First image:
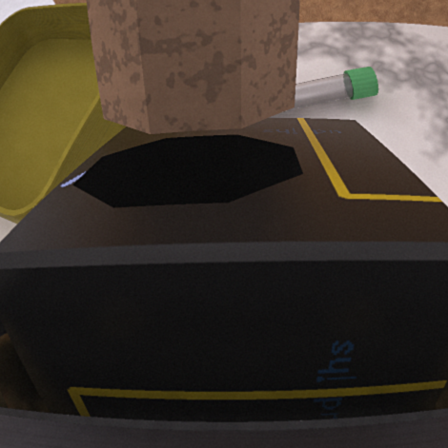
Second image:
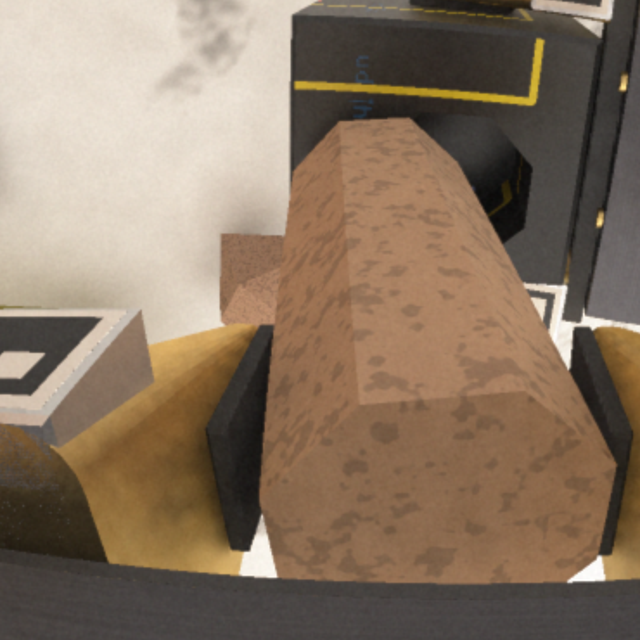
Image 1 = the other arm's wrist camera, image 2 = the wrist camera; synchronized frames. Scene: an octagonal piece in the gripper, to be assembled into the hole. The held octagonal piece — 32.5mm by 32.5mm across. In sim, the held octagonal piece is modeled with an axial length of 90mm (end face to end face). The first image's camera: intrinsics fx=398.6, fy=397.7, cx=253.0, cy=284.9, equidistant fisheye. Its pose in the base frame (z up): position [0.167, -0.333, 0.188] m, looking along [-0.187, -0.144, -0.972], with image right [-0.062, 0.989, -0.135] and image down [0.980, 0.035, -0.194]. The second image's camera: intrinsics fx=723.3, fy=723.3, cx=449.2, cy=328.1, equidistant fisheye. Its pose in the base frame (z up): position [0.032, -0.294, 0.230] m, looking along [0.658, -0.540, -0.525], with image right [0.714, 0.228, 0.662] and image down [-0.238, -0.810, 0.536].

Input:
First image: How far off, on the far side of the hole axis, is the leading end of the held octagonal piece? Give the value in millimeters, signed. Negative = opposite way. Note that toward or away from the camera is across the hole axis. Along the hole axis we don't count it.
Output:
14.4
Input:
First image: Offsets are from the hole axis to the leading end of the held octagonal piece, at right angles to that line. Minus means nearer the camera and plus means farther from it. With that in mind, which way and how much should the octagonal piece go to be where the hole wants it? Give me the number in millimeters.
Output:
-14.4 mm
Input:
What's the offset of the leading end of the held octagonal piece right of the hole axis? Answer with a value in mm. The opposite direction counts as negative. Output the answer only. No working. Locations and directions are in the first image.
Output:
2.4
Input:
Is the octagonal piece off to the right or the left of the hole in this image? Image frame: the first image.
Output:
The right
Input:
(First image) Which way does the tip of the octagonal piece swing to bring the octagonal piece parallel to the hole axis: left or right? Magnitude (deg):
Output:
0°
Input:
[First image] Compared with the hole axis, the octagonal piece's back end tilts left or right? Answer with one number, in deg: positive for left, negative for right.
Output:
0
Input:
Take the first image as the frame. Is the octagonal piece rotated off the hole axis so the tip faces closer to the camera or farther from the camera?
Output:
farther
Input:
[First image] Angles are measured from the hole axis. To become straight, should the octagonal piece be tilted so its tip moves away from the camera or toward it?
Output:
It should be tilted so its tip moves toward the camera.
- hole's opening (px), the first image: [188, 161]
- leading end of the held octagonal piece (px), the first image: [199, 98]
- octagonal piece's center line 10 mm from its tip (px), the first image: [196, 45]
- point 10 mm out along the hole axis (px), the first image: [184, 98]
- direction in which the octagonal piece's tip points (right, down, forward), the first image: [-0.01, 0.71, 0.70]
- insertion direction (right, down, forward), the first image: [0.02, 0.82, 0.58]
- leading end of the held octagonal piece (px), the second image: [376, 197]
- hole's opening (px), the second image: [449, 191]
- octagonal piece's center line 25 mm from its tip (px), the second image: [386, 248]
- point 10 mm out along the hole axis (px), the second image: [449, 209]
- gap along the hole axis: 7.8 mm
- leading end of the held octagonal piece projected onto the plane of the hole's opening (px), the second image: [380, 184]
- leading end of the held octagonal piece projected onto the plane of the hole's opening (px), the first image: [201, 138]
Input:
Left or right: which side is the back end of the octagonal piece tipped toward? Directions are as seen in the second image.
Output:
Right
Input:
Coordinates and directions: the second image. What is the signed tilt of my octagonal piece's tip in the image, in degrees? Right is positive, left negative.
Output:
-9°
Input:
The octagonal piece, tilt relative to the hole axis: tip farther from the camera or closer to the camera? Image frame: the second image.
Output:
farther
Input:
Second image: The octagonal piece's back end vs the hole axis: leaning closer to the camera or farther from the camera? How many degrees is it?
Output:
2° closer
